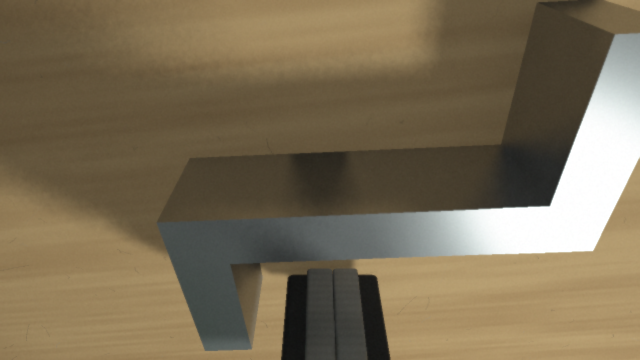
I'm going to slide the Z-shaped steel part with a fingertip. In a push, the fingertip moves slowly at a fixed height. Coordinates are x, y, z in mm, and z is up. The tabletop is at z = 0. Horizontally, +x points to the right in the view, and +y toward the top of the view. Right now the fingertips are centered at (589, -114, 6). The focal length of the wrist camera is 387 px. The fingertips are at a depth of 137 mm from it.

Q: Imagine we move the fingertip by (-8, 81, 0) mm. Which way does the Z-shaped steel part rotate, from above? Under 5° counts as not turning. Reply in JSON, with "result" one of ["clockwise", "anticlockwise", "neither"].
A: {"result": "clockwise"}

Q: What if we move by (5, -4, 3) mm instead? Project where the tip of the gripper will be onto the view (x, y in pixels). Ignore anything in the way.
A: (345, 299)

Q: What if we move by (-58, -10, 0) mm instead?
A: (175, 303)
